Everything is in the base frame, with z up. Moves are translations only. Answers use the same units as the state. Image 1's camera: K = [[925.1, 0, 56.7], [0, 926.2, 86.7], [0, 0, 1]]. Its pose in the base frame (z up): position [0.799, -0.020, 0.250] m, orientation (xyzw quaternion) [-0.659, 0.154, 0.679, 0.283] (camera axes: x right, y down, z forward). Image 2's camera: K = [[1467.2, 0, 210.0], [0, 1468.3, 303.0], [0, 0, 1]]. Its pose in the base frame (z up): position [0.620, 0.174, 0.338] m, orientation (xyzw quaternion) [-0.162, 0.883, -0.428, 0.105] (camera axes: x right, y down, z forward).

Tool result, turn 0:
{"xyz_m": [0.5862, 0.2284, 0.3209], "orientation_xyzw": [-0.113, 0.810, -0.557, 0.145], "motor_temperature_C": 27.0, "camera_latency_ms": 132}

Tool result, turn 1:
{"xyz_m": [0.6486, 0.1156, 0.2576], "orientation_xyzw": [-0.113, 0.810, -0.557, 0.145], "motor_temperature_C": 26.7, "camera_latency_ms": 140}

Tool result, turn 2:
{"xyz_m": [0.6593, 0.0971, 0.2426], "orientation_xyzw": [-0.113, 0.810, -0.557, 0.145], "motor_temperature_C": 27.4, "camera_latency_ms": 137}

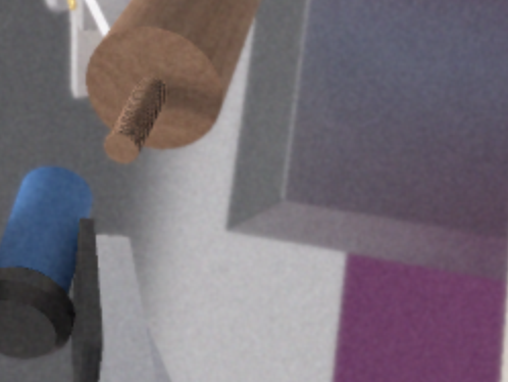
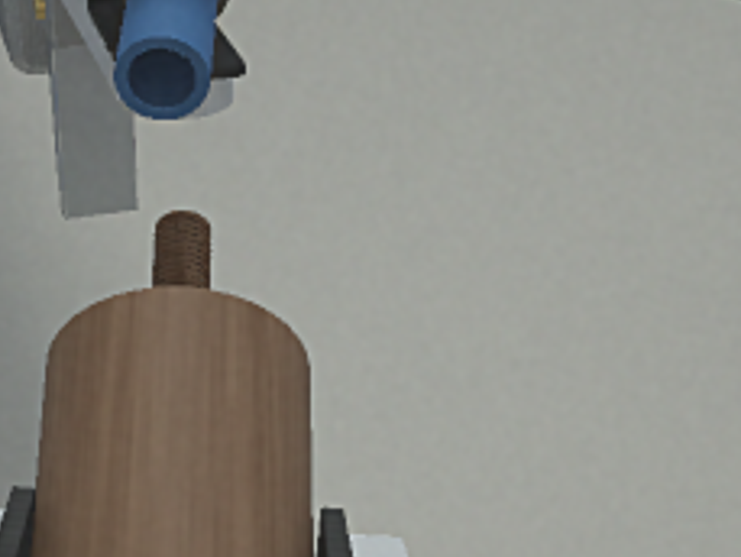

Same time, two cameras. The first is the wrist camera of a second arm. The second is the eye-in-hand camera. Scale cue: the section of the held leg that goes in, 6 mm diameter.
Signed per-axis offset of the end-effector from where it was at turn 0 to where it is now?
[0.0731, -0.1313, -0.0783]
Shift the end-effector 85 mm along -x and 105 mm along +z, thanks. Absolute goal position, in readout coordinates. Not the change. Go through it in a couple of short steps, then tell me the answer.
Now at [0.6593, 0.0971, 0.2426]
Move by [-0.0850, 0.0000, 0.1050]
x: 0.6593 - 0.0850 = 0.5743
y: 0.0971 + 0.0000 = 0.0971
z: 0.2426 + 0.1050 = 0.3476
Final answer: [0.5743, 0.0971, 0.3476]
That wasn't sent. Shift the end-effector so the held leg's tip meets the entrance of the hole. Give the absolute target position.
[0.6677, 0.0821, 0.2506]
